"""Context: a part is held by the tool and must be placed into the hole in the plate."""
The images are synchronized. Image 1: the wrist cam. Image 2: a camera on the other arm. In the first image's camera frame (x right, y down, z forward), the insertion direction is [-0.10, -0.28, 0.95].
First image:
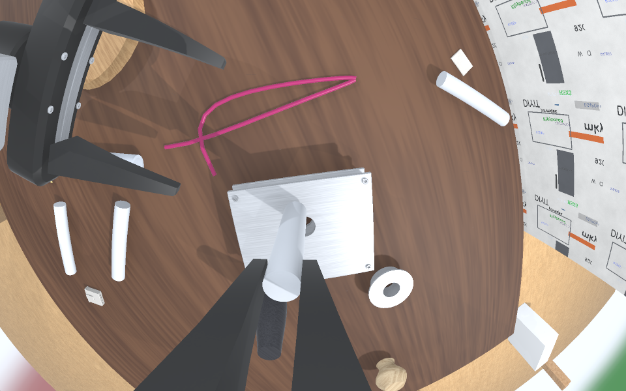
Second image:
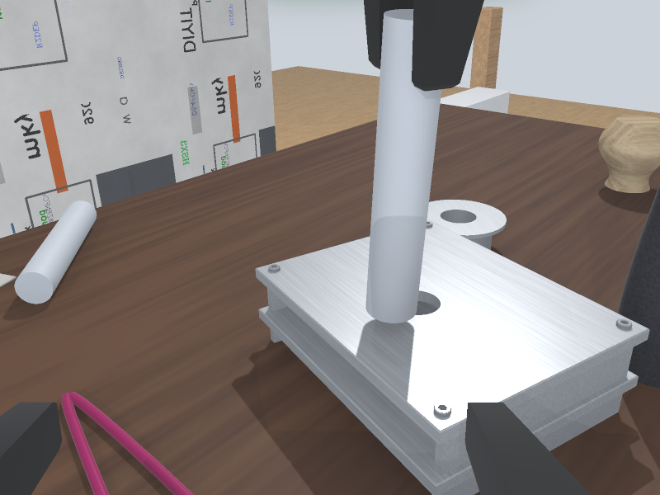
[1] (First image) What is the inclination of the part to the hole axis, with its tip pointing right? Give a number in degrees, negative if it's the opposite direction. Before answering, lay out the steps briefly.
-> Tip at (295, 212)
50 mm back along its center line: (289, 243)
If it were straight, that would be at (298, 243)
The difference has a component of 8.7 px left
At about 1.83 px/mm, that's 8.7 / 1.83 = 4.8 mm
Its tail end leans asin(4.8 / 50) = 6° that way, so its tip points right
Answer: +6
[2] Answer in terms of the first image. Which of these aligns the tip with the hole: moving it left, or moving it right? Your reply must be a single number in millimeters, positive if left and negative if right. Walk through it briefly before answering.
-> Tip at (295, 212), hole at (304, 226)
Gap along the axis ≈ 5.3 mm
Pushed straight in, it lands at (295, 209)
Its miss has a component of 7.1 px left
Scale that way ≈ 1.33 px/mm
Offset = 7.1 / 1.33 = 5.3 mm
Answer: -5.3
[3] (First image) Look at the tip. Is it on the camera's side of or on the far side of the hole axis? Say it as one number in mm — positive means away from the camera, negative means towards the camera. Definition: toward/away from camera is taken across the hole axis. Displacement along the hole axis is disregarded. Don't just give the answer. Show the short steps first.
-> The first image: tip at (295, 212), hole at (304, 226)
The second image: tip at (391, 307), hole at (416, 302)
Let g be the gap along the axis, d the offset away from the first image's camera, and s the offset to the right in the first image
s ≈ -5.4 mm
In the first image it looks -11.5 mm out along the axis: 0.4 g + 0.92 d + 0.03 s = -11.5
In the second image it looks -2.2 mm out along the axis: 0.86 g + 0.32 d + 0.39 s = -2.2
Solving: g = 5.3 mm, d = -14.6 mm
Answer: -14.6
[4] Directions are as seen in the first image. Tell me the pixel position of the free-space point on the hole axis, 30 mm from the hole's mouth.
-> (307, 244)
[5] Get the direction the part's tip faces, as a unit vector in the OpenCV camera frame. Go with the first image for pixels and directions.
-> [0.00, -0.28, 0.96]
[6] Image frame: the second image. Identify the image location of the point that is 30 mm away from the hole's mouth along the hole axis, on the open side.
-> (419, 222)
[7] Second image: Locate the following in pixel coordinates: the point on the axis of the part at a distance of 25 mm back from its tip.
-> (397, 240)
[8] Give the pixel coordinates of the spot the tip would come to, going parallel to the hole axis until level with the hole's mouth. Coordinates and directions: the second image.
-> (390, 321)
